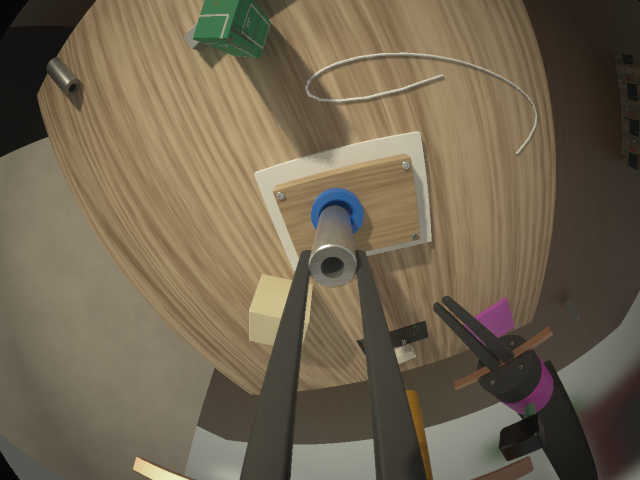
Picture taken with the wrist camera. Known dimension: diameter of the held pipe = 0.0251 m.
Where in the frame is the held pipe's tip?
(334, 220)
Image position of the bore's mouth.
(337, 216)
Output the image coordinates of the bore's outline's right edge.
(353, 216)
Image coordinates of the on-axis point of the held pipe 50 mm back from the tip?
(333, 245)
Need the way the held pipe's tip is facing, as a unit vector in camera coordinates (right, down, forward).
[0.02, -0.40, 0.92]
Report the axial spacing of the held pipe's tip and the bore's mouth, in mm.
1.9 mm
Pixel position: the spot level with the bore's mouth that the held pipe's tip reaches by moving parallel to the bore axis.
(334, 219)
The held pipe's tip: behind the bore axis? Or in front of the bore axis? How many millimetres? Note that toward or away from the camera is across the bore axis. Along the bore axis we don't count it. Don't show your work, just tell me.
Behind, 2.7 mm
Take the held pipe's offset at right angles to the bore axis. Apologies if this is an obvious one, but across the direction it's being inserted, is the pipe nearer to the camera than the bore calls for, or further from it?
further
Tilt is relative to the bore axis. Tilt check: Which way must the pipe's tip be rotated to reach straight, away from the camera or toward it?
The tip must be rotated 8° toward the camera.
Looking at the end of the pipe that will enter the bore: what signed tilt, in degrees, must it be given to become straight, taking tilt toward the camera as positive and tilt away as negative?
8°
